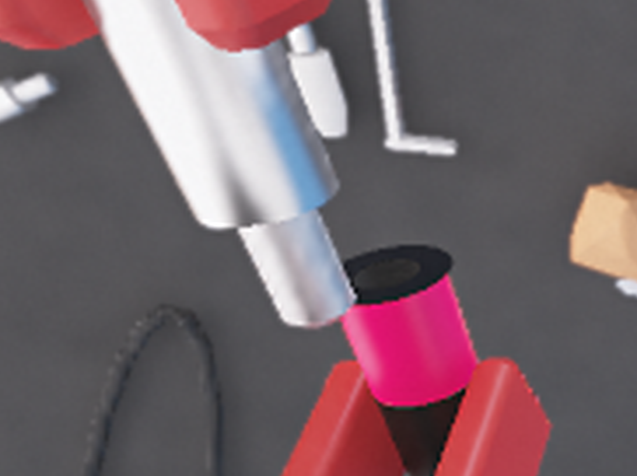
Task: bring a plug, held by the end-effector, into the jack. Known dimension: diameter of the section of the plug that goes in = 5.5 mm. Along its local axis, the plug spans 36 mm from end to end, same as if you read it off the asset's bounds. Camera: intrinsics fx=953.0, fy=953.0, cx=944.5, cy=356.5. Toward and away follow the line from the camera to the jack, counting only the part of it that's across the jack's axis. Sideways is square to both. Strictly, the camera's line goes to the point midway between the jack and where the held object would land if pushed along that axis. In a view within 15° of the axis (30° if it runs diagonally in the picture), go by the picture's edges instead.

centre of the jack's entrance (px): [386, 274]
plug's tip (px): [322, 314]
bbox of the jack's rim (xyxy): [352, 259, 419, 289]
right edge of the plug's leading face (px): [347, 307]
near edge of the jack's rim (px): [392, 286]
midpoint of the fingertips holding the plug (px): [181, 28]
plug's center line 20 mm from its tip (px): [216, 84]
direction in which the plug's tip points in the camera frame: [-0.01, 0.80, 0.60]
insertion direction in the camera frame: [0.00, 0.82, 0.57]
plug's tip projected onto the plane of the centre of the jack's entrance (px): [331, 333]
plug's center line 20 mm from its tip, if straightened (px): [220, 81]

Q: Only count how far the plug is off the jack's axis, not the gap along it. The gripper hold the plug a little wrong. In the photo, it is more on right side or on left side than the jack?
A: Left side

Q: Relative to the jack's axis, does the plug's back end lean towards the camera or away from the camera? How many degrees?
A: towards, 1.6 degrees

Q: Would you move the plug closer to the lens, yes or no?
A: No
